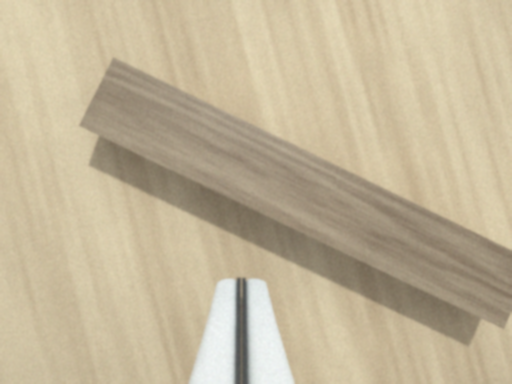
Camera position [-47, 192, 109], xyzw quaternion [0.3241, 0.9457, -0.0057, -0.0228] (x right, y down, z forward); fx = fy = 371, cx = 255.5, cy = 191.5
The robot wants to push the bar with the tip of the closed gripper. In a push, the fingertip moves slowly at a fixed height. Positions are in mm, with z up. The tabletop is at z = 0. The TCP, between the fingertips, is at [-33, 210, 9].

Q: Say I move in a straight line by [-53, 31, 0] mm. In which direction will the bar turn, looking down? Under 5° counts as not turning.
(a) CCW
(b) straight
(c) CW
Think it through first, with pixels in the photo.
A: The push goes from [241, 286] to [462, 257].
In the photo, it goes mostly right.
The center of mass is at [306, 195].
The push's line passes below the center of mass.
Pushing right, below the center of mass, turns it counterclockwise.
Answer: a
